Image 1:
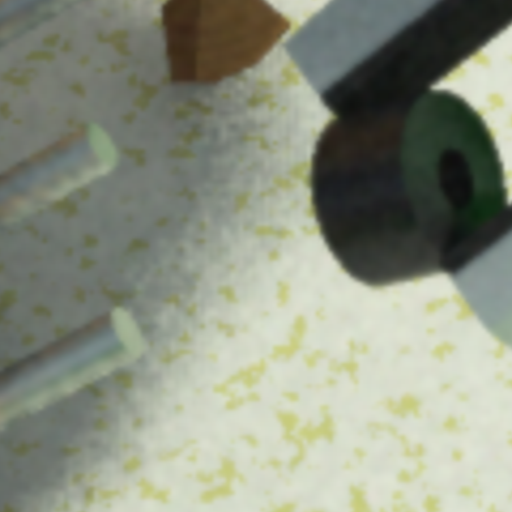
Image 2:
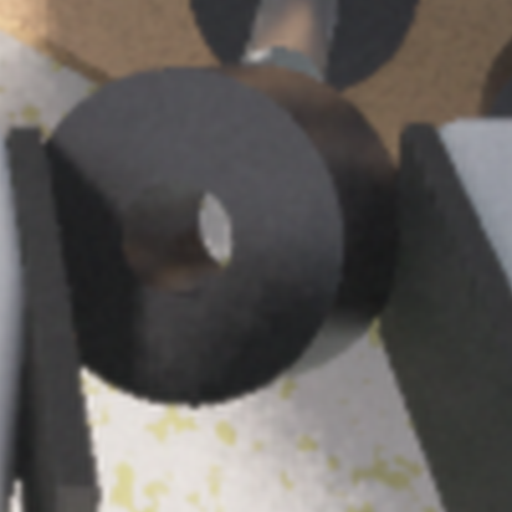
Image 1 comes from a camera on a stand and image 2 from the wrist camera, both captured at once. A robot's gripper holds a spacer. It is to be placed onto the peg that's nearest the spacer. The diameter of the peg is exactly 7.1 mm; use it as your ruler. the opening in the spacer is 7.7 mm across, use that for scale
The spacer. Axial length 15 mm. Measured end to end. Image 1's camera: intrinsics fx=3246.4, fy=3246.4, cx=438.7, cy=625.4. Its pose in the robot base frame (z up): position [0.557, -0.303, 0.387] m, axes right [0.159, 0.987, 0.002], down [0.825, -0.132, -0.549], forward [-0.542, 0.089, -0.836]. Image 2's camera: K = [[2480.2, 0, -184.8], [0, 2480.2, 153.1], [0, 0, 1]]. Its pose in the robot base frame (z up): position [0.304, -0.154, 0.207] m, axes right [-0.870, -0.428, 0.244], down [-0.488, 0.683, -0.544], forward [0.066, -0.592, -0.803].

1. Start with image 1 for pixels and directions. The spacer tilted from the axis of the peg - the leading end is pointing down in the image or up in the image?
Up
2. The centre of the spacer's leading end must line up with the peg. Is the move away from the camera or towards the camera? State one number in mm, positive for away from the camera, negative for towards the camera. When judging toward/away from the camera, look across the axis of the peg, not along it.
0.6
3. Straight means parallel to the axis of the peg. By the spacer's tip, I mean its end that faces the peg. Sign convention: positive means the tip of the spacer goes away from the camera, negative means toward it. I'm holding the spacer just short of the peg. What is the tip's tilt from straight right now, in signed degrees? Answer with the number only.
17
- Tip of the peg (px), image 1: (128, 331)
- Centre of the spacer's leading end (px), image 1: (363, 200)
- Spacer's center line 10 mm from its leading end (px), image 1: (426, 185)
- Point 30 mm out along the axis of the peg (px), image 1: (316, 230)
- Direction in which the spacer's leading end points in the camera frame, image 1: [-0.81, 0.12, 0.58]
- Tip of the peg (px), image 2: (279, 87)
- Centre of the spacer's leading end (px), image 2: (251, 221)
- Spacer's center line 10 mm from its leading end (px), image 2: (200, 232)
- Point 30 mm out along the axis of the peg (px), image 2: (254, 196)
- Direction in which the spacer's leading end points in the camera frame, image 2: [0.49, -0.05, 0.87]
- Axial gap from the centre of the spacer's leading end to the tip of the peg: 37.7 mm
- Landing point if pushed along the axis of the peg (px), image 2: (283, 79)
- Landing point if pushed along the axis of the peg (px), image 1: (124, 329)
